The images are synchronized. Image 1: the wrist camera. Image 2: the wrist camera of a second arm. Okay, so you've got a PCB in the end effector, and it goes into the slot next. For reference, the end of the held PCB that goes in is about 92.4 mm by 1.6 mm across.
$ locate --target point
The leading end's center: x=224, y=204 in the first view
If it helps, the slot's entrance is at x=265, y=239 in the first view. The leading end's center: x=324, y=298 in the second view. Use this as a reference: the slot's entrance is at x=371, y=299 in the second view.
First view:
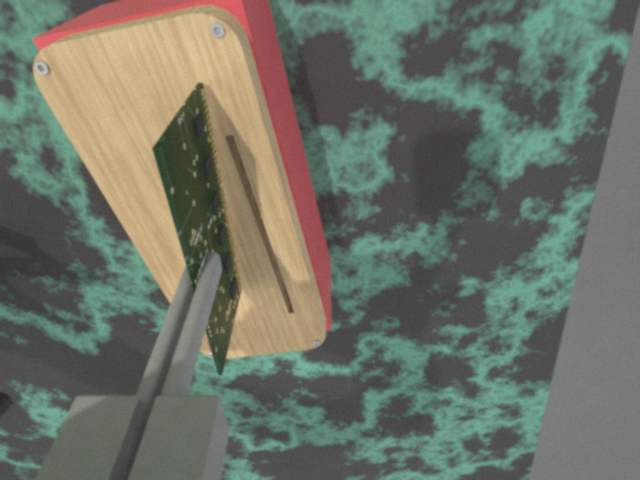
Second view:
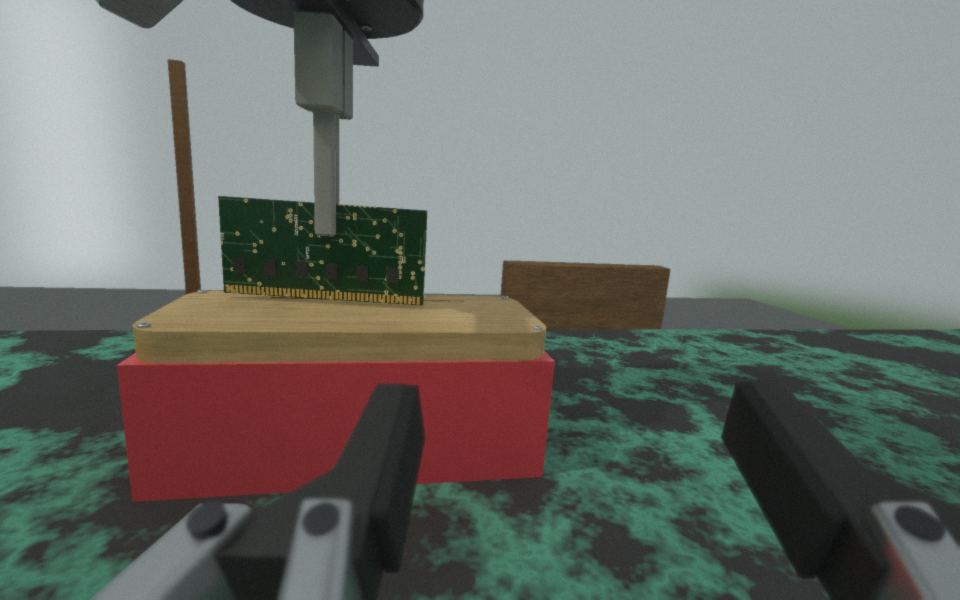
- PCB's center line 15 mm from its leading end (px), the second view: x=324, y=267

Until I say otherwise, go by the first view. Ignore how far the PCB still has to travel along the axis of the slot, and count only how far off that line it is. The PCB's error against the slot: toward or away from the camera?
Toward

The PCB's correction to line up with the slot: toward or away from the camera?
Away
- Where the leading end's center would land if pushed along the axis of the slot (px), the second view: x=324, y=303
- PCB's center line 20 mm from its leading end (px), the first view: x=212, y=237
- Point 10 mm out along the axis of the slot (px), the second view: x=371, y=279

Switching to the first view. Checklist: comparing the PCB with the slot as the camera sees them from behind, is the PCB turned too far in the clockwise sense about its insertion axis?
Yes

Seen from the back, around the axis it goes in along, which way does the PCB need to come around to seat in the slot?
Counterclockwise
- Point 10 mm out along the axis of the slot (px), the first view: x=262, y=255

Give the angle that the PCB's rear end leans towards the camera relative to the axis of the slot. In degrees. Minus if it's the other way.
0
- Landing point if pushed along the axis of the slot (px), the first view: x=225, y=201
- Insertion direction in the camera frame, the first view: [0.01, -0.63, 0.77]
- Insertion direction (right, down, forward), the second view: [-0.06, 0.97, 0.22]
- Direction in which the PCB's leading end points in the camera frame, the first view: [0.02, -0.64, 0.77]

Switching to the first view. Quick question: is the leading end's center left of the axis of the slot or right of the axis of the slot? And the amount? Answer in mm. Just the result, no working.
19.0 mm left

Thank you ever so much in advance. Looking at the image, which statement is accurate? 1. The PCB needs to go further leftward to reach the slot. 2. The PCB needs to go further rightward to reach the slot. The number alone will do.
2

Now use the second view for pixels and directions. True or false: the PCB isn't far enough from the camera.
True

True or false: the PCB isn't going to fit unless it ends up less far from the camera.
False
